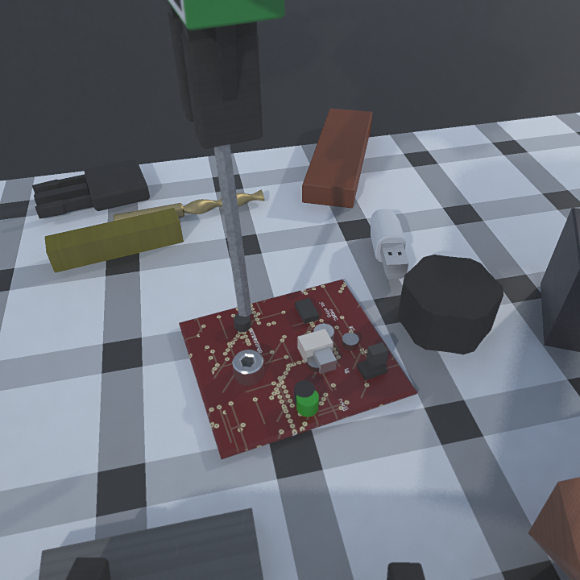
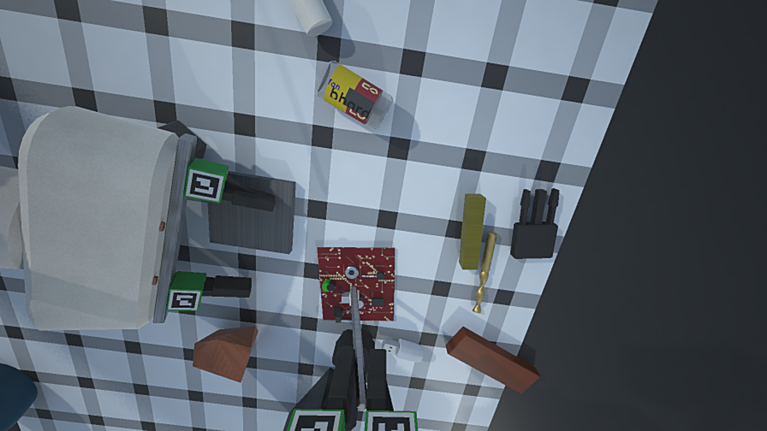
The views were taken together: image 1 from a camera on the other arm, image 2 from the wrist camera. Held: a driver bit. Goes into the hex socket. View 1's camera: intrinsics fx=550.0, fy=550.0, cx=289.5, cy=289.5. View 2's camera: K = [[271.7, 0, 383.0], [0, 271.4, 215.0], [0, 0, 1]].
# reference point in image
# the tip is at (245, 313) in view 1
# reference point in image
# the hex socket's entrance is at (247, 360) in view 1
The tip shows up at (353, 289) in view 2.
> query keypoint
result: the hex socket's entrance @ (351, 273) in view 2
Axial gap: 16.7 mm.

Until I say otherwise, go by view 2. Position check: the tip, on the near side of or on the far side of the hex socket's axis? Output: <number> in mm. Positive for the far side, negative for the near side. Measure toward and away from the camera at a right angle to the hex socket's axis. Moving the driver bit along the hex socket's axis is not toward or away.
0.6

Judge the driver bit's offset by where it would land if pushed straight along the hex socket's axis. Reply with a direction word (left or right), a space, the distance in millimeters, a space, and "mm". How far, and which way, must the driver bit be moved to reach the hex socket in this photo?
left 3.7 mm

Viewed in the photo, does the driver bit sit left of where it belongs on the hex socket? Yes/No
No

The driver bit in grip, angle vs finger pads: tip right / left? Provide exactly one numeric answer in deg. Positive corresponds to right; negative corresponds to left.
-9

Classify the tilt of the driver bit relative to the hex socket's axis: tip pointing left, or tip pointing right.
Left

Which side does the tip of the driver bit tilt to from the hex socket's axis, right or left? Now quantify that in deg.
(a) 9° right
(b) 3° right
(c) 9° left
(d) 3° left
c

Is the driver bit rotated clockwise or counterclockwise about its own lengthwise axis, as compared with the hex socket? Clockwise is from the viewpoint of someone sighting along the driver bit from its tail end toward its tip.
Clockwise

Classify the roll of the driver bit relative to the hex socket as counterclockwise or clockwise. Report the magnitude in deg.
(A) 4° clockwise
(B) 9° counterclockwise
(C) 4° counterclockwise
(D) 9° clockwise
D
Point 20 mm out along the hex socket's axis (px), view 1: (243, 314)
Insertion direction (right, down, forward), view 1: [0.01, 0.73, 0.69]
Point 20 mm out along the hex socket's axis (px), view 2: (347, 290)
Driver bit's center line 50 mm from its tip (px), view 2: (358, 352)
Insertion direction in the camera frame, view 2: [0.02, -0.32, 0.95]
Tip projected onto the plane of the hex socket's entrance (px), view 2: (356, 275)
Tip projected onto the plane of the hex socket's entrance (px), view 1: (248, 351)

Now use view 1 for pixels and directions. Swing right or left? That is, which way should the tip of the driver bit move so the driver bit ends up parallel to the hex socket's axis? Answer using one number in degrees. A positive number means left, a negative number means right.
2

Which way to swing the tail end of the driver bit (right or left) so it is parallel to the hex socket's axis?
Right
